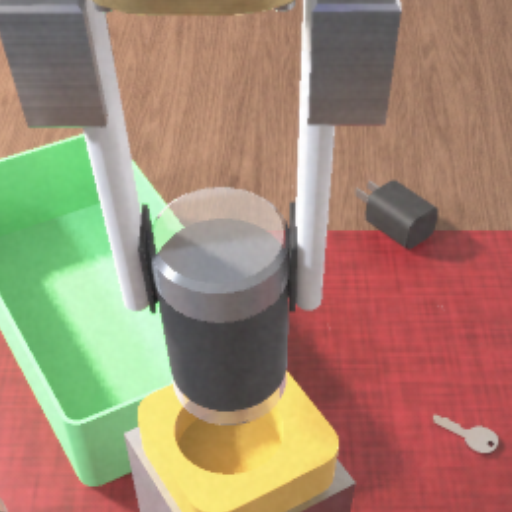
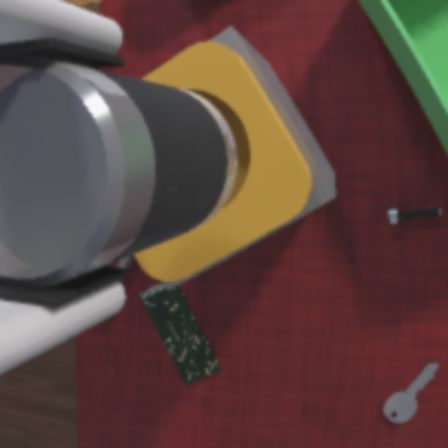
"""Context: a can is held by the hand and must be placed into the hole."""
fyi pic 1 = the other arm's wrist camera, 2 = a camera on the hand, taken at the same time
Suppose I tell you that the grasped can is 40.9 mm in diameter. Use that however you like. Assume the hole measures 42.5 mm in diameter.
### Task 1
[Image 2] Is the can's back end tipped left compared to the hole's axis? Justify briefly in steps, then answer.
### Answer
Leading end at (167, 161)
50 mm back along its center line: (81, 167)
If it were straight, that would be at (102, 173)
The difference has a component of 22.1 px left
At about 4.53 px/mm, that's 22.1 / 4.53 = 4.9 mm
Its back end leans asin(4.9 / 50) = 6° that way, so its leading end points right
So: Yes
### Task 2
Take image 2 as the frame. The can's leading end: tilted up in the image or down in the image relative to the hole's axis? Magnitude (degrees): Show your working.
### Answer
Leading end at (167, 161)
50 mm back along its center line: (81, 167)
If it were straight, that would be at (102, 173)
The difference has a component of 4.5 px up in the image
At about 4.89 px/mm, that's 4.5 / 4.89 = 0.9 mm
Its back end leans asin(0.9 / 50) = 1° that way, so its leading end points down in the image
So: Down, 1°
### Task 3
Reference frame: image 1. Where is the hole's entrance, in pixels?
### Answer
(229, 428)
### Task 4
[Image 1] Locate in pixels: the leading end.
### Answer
(230, 379)
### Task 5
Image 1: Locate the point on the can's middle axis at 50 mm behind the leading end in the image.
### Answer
(223, 289)
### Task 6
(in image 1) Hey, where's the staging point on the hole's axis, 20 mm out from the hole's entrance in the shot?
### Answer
(228, 396)
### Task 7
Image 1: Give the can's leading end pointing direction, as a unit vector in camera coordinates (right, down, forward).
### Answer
[0.00, 0.51, 0.86]
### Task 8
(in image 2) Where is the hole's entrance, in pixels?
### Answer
(185, 154)
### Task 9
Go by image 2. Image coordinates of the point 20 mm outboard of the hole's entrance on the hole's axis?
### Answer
(169, 156)
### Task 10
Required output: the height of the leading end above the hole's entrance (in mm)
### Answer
27.5 mm
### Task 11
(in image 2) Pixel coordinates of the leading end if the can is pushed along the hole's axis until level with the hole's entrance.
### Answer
(190, 157)
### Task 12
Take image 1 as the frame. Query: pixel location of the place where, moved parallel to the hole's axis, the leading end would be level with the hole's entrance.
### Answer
(231, 425)
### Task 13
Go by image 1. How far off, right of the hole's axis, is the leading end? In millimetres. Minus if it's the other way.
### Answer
1.0
